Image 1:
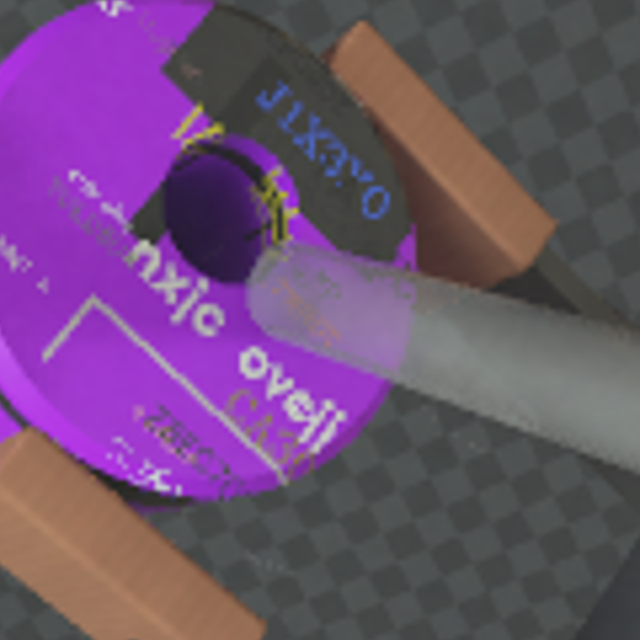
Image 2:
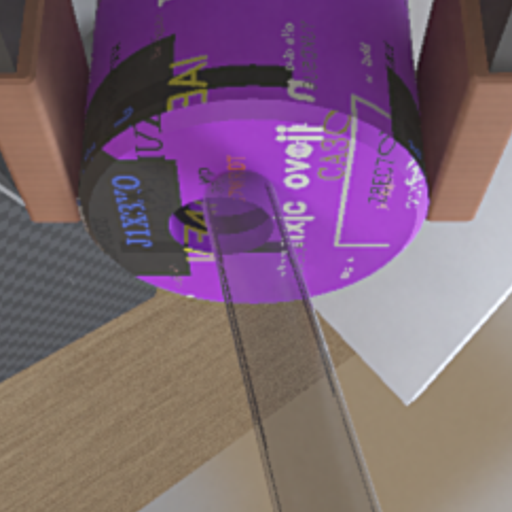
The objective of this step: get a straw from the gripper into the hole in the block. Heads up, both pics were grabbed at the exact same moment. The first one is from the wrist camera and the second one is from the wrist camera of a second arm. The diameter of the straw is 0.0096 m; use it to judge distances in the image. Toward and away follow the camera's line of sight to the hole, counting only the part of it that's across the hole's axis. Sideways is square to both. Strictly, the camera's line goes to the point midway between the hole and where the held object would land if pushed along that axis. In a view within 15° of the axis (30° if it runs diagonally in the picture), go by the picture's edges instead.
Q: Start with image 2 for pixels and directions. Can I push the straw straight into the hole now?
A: No. Swing the straw's tail end 10° left and 19° farther from the camera, pivoting on its tip. Move the straw 2 mm left and 9 mm farther from the camera. Then slide it straight in.
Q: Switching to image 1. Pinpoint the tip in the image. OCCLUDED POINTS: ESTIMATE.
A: (290, 290)
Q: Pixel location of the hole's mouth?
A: (232, 210)
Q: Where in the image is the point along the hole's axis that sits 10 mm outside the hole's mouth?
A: (277, 184)
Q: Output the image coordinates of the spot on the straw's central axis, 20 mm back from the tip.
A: (411, 329)
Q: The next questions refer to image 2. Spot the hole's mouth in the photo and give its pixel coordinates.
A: (221, 227)
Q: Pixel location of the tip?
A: (239, 202)
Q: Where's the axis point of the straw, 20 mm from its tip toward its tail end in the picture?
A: (269, 309)
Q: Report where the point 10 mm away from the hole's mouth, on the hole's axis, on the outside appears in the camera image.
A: (220, 291)
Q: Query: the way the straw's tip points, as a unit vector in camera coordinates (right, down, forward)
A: [-0.18, -0.72, 0.67]
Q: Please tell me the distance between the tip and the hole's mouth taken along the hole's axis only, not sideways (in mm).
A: 2
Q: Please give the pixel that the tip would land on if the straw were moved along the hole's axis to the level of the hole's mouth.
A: (239, 189)
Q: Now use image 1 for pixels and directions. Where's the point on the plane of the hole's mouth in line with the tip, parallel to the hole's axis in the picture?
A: (282, 294)
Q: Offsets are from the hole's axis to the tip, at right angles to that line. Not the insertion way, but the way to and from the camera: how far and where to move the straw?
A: 1 mm closer to the camera
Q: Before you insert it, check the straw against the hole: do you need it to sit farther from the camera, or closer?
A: Closer
